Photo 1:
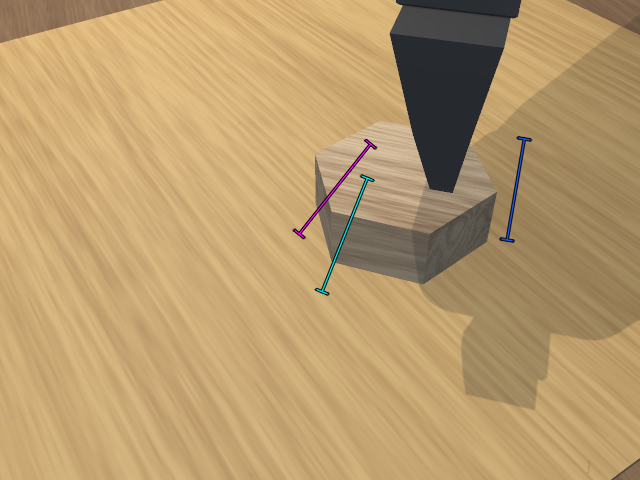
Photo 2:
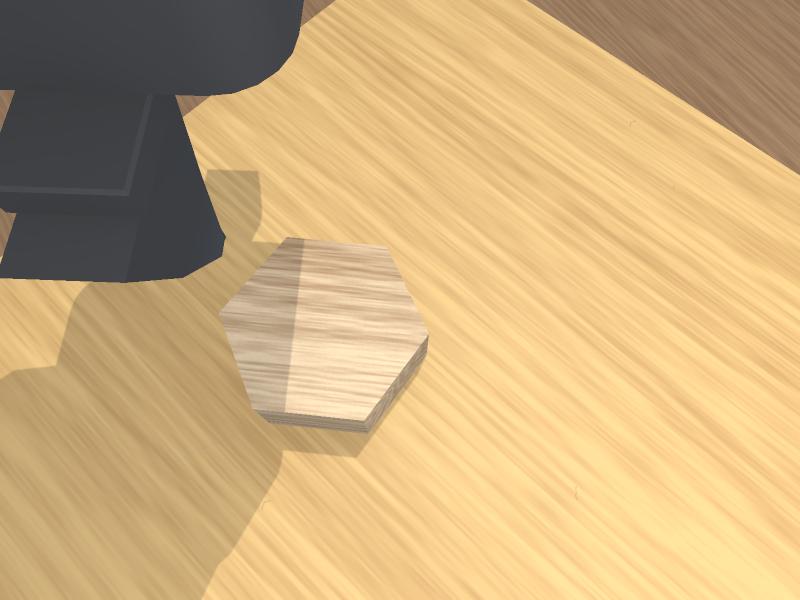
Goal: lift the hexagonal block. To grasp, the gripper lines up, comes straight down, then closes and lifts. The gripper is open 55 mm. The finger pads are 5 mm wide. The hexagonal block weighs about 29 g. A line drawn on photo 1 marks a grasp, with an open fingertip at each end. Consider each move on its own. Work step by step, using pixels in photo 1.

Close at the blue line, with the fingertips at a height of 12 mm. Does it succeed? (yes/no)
Open fingertips: (507, 240) and (524, 138)
Way in: clear.
Between the pads: nothing. They close 3 mm to the side of it.
Answer: no

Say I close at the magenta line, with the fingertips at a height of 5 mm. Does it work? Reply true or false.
Open fingertips: (299, 233) and (370, 144)
Way in: clear.
The fingers overlap it by 16 mm from their tips.
They meet a corner or a slope.
That's too steep for friction to hold.
Answer: false
